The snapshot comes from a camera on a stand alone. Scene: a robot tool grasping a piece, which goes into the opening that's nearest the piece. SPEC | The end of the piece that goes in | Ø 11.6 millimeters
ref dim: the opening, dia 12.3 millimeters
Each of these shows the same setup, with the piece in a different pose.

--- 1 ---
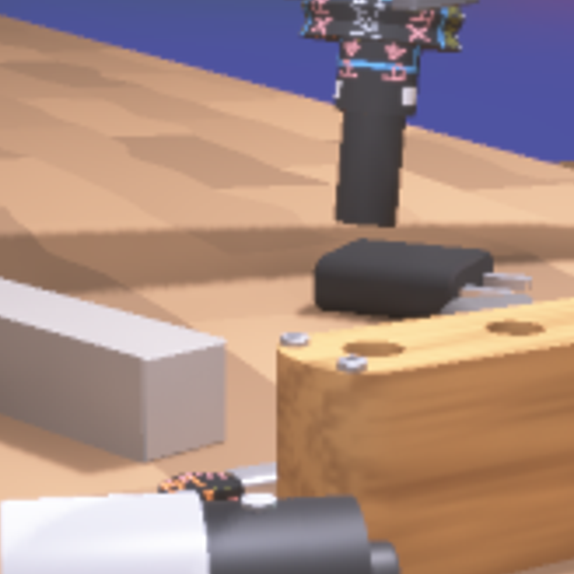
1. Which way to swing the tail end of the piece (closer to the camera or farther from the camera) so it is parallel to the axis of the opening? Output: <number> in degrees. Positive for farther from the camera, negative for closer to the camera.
-8
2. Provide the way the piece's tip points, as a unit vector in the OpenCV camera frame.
[-0.09, 0.99, 0.09]

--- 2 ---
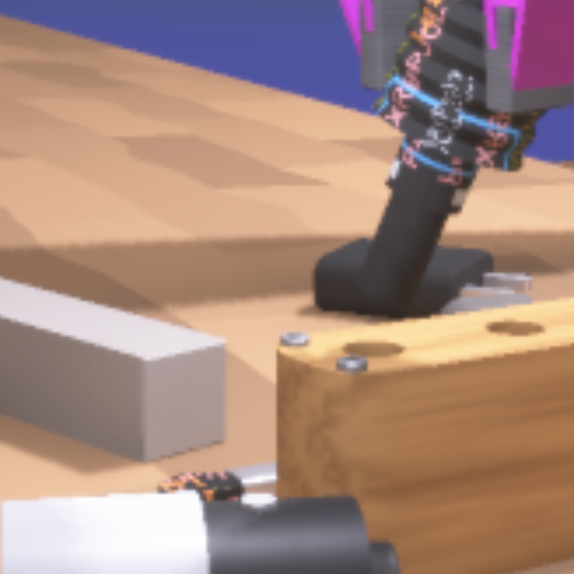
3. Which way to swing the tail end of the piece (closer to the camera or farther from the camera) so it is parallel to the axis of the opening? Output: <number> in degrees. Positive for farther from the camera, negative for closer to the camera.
+7
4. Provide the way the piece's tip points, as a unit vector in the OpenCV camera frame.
[-0.38, 0.88, 0.30]

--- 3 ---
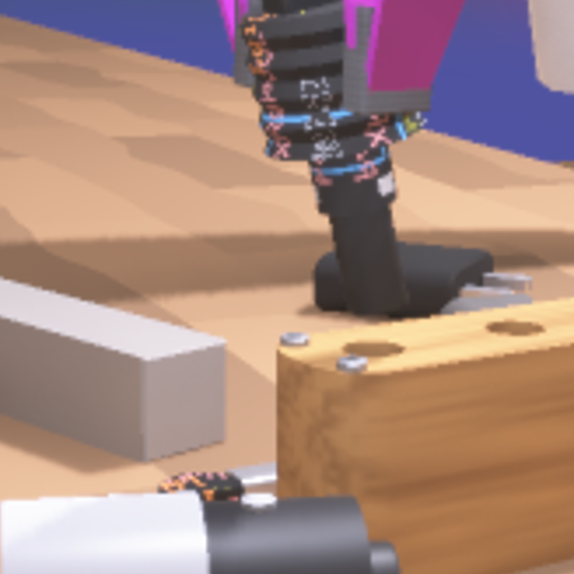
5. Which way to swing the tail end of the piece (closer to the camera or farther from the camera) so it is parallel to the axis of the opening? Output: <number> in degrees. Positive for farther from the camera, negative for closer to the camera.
+5
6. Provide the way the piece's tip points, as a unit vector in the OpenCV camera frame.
[0.17, 0.93, 0.32]

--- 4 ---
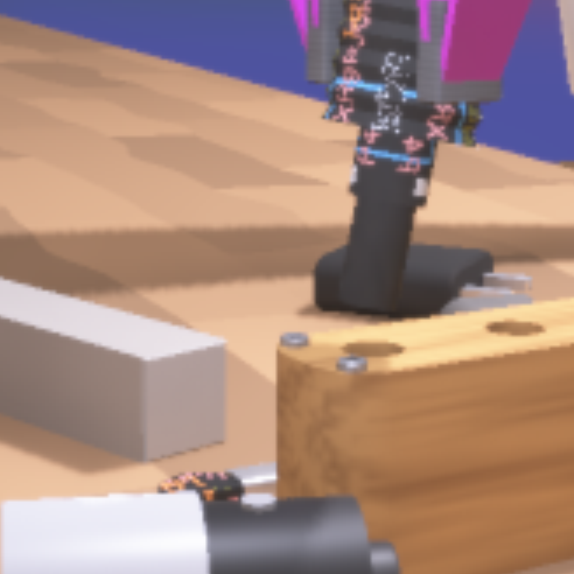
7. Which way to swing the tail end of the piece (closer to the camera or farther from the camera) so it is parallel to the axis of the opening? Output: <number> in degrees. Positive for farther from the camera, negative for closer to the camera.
-7
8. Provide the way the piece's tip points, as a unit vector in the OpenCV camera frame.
[-0.19, 0.98, 0.09]

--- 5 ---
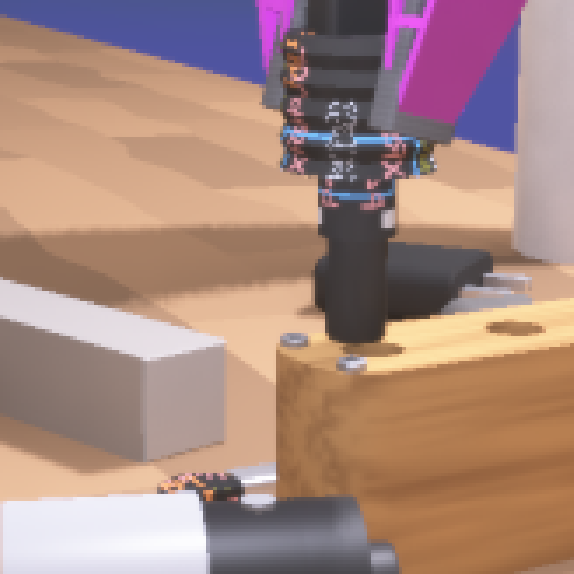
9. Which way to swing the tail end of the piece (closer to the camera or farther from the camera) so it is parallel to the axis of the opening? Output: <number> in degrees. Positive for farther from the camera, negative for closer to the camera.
+1
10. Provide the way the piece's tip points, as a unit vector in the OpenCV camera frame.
[-0.03, 0.97, 0.24]

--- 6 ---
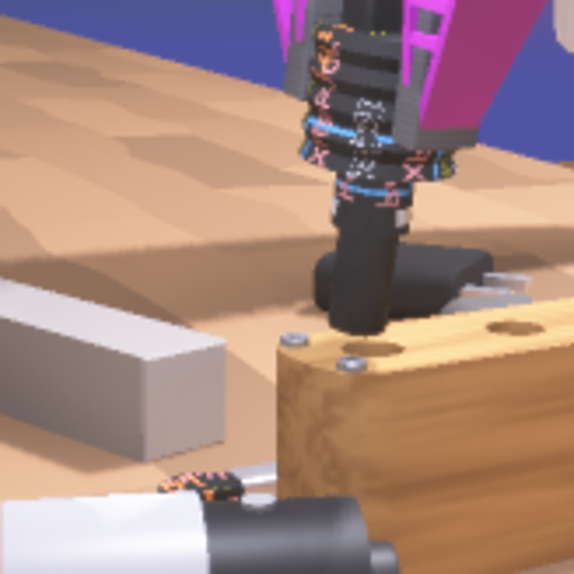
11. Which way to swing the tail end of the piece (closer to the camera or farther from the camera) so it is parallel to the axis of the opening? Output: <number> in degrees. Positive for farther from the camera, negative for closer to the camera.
+5
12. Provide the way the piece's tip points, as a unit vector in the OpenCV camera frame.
[-0.14, 0.94, 0.31]

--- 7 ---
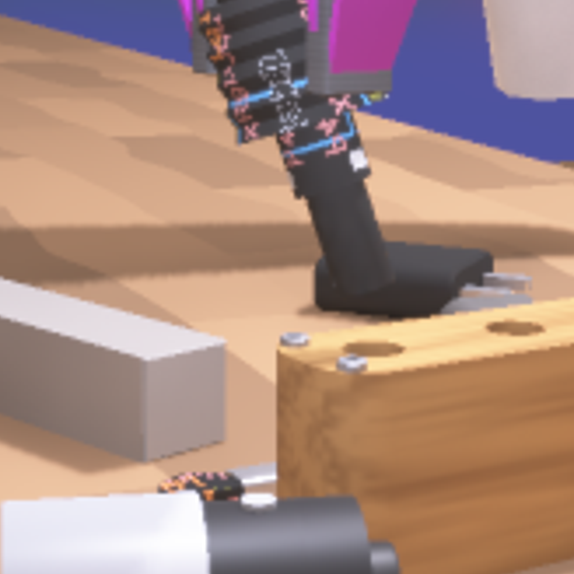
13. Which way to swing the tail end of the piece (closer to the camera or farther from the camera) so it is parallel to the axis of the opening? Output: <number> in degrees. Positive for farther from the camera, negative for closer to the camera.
-5
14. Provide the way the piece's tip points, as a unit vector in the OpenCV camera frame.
[0.30, 0.94, 0.15]

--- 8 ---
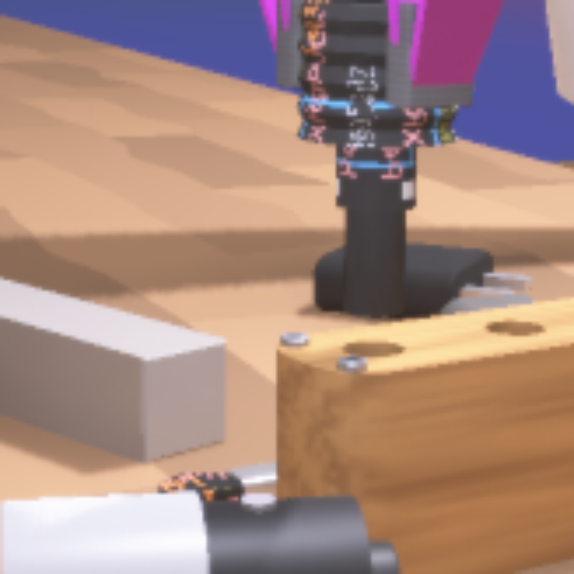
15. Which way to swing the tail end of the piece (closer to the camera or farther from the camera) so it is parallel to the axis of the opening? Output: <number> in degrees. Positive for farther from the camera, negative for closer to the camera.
0
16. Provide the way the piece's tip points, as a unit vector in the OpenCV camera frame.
[-0.03, 0.97, 0.22]
